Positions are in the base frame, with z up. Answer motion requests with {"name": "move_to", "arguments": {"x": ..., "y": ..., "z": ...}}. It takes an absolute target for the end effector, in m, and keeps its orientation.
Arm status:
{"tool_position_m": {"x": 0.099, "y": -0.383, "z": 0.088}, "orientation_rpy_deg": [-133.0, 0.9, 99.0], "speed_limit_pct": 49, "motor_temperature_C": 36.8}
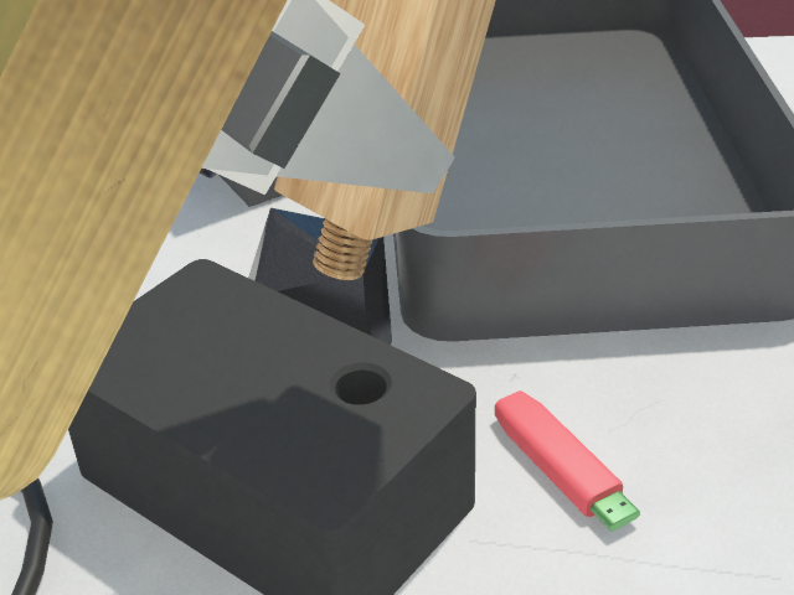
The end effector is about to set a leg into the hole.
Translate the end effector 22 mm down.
{"name": "move_to", "arguments": {"x": 0.099, "y": -0.383, "z": 0.066}}

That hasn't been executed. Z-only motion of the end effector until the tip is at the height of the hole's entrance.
{"name": "move_to", "arguments": {"x": 0.099, "y": -0.383, "z": 0.057}}
